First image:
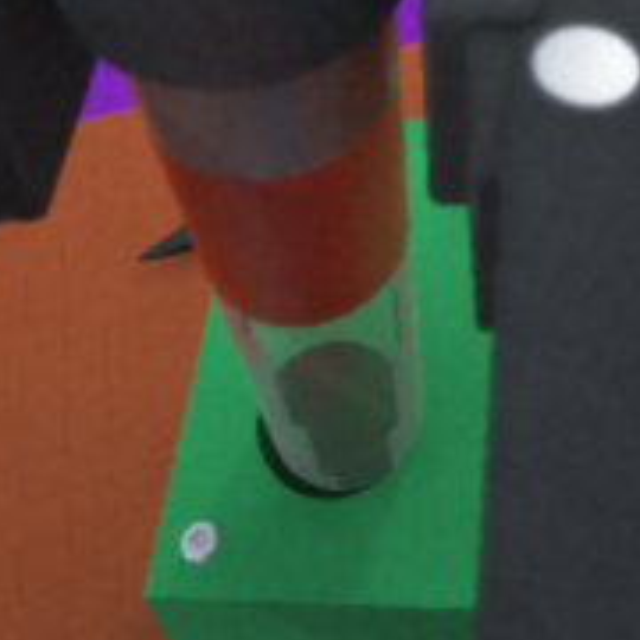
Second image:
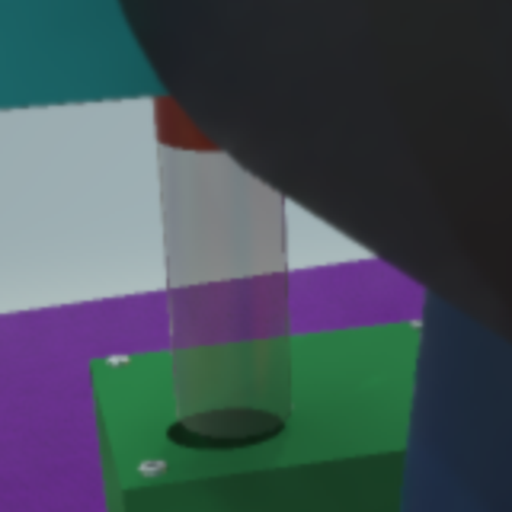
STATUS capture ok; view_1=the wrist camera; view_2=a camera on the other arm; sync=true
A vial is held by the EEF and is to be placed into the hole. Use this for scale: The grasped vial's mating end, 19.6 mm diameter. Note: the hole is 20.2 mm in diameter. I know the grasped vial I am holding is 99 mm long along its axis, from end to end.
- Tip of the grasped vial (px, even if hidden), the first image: (346, 407)
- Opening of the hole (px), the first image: (334, 415)
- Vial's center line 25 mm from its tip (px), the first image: (328, 327)
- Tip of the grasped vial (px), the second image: (234, 415)
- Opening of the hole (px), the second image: (225, 428)
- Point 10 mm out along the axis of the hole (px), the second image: (221, 372)
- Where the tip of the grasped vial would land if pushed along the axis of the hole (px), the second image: (235, 426)
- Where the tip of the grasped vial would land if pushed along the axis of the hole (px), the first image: (348, 414)
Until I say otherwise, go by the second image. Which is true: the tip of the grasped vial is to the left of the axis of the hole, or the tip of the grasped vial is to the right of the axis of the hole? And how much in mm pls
1.7 mm right
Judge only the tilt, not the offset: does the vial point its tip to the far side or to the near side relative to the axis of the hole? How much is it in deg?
7° to the far side
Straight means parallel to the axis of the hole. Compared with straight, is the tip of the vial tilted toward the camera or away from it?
The tip is tilted 7° away from the camera.
